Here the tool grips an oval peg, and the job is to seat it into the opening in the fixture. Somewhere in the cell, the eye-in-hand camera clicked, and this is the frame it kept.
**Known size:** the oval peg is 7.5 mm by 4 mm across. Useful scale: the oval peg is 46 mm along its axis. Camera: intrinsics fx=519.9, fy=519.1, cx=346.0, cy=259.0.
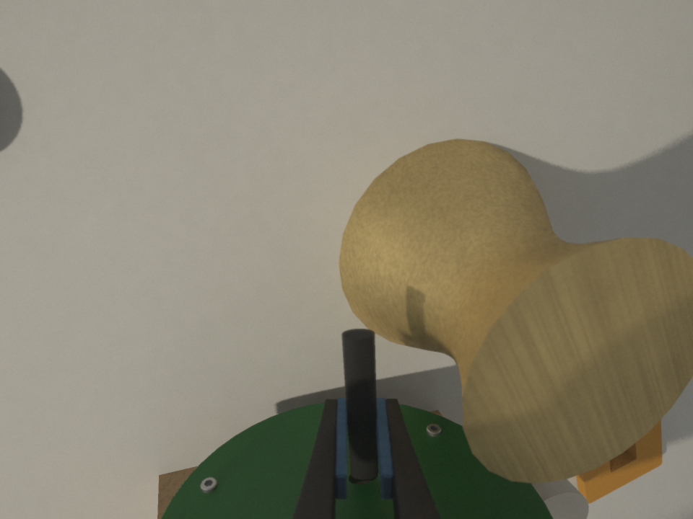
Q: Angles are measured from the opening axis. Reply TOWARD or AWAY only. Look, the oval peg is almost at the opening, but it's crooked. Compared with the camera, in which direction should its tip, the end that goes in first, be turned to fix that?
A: TOWARD
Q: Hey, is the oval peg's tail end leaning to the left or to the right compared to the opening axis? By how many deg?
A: 1° left
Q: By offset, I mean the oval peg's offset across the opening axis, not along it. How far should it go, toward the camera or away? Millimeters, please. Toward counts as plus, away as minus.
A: -1 mm
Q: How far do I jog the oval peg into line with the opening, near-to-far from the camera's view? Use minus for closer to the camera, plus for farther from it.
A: +1 mm
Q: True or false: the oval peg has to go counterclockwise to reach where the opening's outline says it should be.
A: True.
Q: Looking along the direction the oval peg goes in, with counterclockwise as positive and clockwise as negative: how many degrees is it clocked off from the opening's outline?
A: -17°
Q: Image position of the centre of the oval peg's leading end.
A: (364, 473)
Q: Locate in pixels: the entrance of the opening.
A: (363, 476)
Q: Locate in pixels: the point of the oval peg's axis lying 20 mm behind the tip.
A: (362, 418)
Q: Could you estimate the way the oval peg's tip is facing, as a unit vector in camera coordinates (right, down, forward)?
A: [0.05, 0.88, 0.48]
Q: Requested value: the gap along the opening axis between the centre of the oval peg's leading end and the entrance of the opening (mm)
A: 2
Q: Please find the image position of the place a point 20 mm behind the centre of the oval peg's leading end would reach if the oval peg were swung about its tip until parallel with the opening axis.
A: (363, 414)
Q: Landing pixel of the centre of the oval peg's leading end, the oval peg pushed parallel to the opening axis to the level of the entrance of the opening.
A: (364, 479)
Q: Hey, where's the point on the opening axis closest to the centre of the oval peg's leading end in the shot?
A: (363, 470)
